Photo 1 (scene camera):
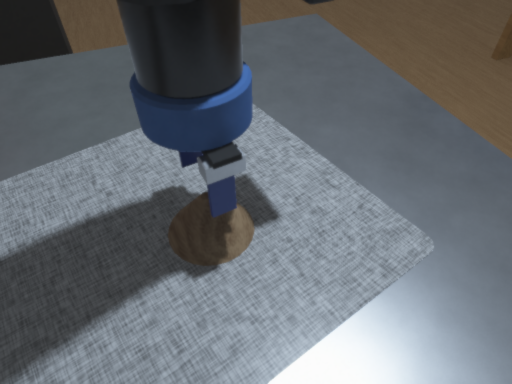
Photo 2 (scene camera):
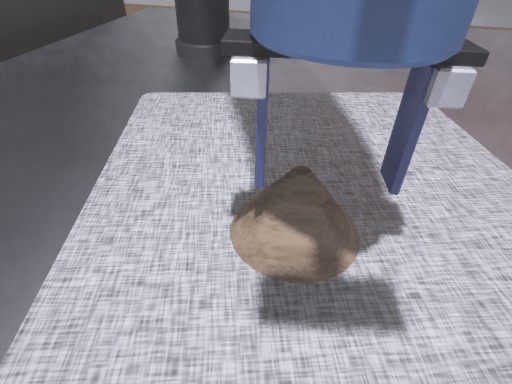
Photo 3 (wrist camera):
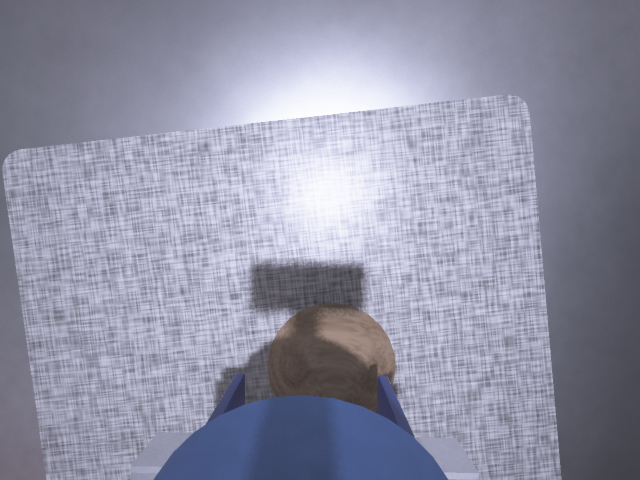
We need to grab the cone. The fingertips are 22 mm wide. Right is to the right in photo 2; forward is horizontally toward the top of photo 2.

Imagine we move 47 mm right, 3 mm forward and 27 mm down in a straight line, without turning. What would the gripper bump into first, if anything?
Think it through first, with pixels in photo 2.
Path of the gripper's tip: (323, 179) to (394, 214)
Height above the table: 45 mm to 18 mm
After 13 mm, a finger hits the cone at (282, 180).
Answer: The cone
